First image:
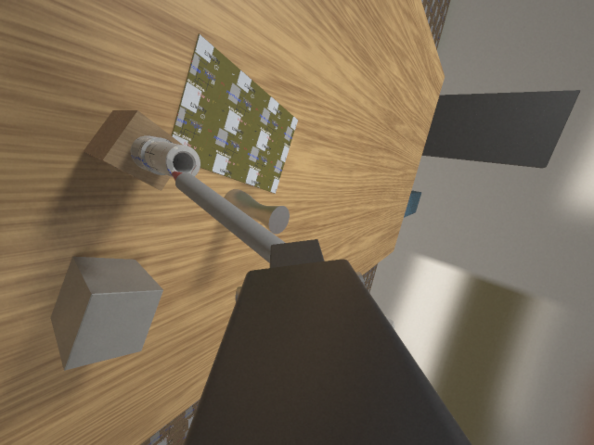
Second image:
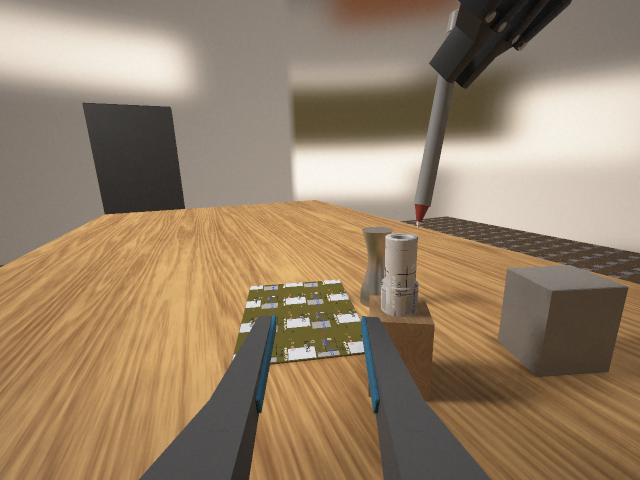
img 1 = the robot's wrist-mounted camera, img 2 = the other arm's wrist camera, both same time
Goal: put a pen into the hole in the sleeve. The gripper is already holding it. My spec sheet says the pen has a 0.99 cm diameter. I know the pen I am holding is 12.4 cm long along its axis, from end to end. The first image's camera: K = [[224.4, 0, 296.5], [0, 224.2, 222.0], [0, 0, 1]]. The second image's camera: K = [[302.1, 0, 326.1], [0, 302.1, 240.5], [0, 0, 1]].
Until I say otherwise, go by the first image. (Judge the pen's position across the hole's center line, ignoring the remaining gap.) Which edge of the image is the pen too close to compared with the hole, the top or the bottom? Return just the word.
bottom

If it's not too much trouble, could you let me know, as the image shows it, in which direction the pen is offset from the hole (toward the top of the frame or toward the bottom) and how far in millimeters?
Toward the bottom of the frame, 6.4 mm

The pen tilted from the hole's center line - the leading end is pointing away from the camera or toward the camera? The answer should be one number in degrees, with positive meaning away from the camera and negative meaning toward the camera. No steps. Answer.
-8

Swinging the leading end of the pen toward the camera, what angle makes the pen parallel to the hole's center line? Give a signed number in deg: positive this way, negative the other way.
-8

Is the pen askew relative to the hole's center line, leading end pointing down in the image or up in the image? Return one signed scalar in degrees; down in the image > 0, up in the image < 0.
-12

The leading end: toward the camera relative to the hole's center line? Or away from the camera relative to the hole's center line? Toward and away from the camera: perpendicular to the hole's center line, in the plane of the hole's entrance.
toward

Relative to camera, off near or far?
Near

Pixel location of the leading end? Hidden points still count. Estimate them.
(171, 171)

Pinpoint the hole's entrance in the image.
(184, 163)

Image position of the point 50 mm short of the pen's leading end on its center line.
(230, 216)

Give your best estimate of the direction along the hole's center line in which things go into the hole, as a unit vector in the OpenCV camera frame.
[-0.77, -0.29, 0.57]

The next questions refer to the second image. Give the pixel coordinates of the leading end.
(417, 227)

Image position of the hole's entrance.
(401, 236)

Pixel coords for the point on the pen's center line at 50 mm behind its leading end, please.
(433, 144)

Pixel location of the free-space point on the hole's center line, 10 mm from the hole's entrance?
(402, 221)

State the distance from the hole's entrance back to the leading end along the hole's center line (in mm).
7.3 mm

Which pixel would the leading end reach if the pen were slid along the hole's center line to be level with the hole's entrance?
(417, 239)

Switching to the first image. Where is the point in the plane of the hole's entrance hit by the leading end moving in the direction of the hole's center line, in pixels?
(165, 169)
